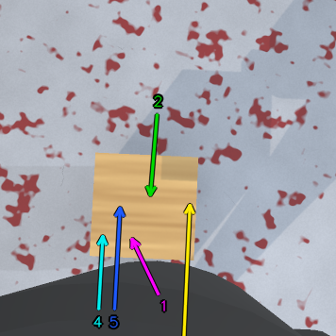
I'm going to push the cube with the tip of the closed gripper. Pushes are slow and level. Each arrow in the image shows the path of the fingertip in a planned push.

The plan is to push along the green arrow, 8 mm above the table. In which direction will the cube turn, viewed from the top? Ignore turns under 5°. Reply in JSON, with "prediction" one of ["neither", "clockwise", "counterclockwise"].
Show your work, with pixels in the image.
The push goes from (157, 114) to (150, 194).
In the image, it goes mostly down.
The center of mass is at (147, 209).
The push's line passes through the center of mass.
Pushing down, through the center of mass, slides it with almost no turn.
Answer: {"prediction": "neither"}
